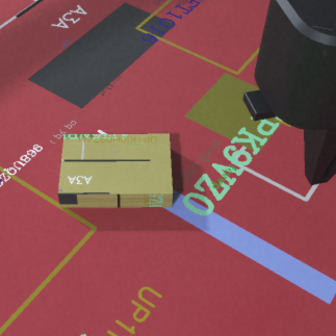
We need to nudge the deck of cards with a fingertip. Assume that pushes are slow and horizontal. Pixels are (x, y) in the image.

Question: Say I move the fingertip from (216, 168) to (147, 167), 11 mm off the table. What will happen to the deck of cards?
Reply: It slides along with almost no turn.
